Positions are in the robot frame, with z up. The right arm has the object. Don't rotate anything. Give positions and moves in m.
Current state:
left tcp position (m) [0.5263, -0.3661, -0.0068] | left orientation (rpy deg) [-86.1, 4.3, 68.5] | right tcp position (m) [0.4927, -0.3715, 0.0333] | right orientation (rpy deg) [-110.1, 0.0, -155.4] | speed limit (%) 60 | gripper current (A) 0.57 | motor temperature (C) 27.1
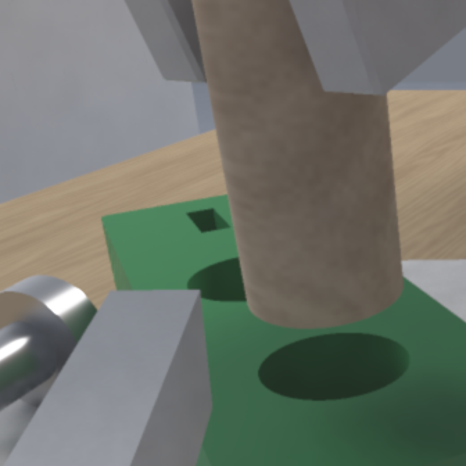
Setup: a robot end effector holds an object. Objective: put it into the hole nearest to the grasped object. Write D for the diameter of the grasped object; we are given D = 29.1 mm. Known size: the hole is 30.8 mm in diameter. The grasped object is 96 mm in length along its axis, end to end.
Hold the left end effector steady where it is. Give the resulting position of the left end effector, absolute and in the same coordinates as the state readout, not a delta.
[0.5263, -0.3661, -0.0068]
